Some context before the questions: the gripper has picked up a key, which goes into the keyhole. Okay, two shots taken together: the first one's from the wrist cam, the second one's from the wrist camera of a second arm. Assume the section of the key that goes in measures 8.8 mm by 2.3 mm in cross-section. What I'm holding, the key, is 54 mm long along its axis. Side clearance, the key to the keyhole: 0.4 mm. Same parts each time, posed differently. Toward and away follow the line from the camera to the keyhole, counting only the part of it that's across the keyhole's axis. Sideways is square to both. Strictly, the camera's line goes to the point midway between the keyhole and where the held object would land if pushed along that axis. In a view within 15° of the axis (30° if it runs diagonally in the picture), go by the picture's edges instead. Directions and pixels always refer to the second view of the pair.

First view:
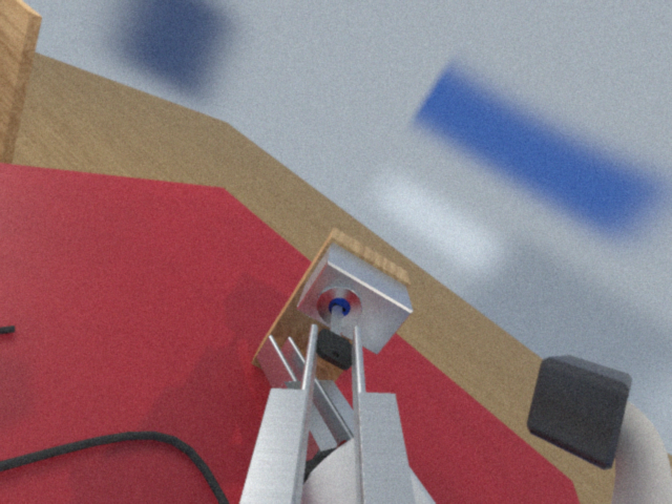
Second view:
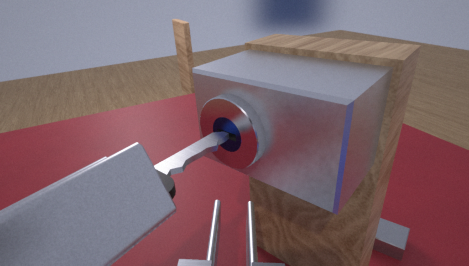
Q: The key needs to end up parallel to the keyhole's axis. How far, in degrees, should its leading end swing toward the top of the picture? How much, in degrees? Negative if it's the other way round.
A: 0
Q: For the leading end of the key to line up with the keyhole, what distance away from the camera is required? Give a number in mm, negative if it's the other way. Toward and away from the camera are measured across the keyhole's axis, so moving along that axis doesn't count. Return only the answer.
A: 0
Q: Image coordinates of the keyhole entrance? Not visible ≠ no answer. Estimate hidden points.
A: (226, 134)
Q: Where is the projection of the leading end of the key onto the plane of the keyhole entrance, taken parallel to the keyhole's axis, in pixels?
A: (226, 134)

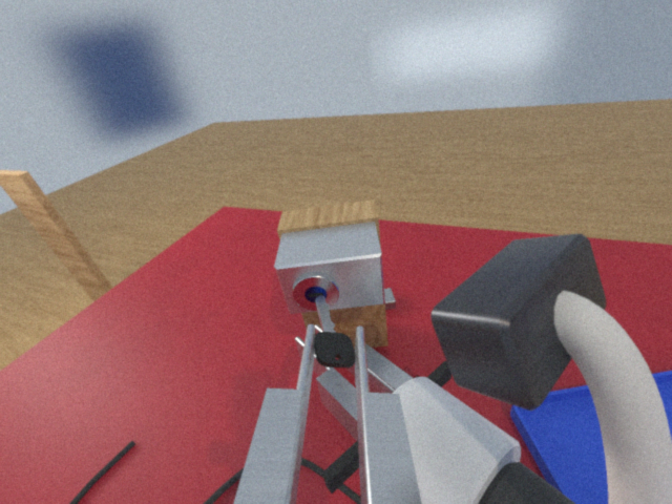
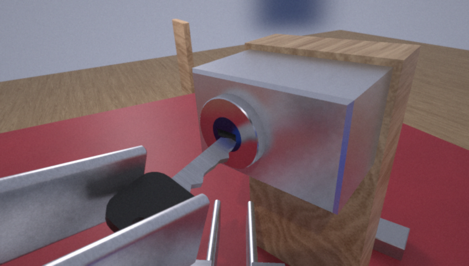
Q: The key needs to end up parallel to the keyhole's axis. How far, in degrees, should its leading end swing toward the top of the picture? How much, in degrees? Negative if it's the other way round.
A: -6
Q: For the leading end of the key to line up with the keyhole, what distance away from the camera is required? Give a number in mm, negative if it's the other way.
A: +1
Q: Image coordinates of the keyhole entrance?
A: (226, 134)
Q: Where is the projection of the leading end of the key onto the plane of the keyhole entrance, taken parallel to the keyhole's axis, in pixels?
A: (233, 142)

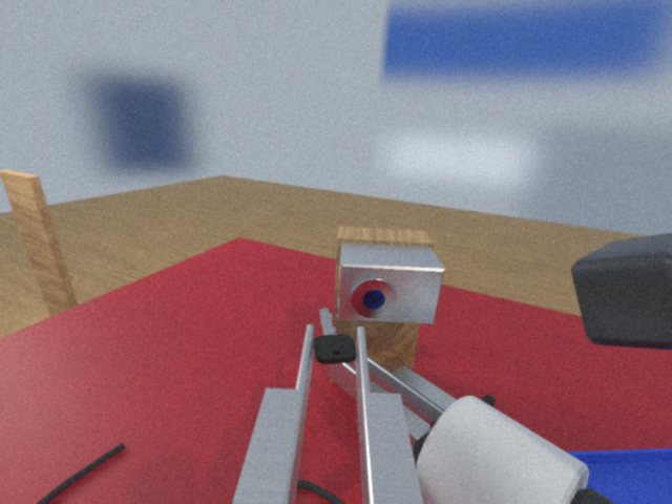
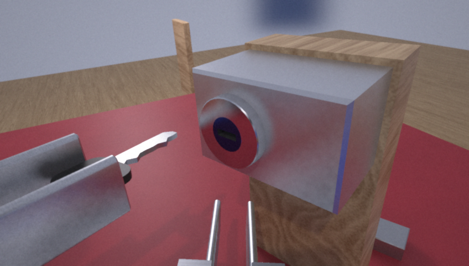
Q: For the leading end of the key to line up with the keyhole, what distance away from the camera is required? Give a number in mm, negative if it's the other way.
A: -31
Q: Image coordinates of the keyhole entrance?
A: (226, 134)
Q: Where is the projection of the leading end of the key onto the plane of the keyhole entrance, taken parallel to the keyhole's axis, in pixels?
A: (177, 132)

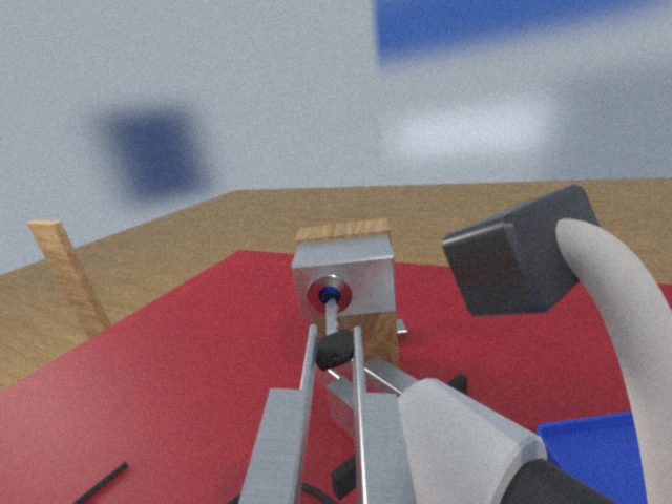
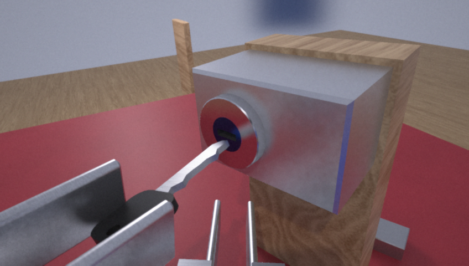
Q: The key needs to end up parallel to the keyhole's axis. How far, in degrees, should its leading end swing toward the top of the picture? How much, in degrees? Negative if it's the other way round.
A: -6
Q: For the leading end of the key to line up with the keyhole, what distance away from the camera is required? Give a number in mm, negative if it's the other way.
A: +1
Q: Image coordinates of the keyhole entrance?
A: (226, 134)
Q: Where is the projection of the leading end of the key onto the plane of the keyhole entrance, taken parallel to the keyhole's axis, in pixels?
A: (231, 139)
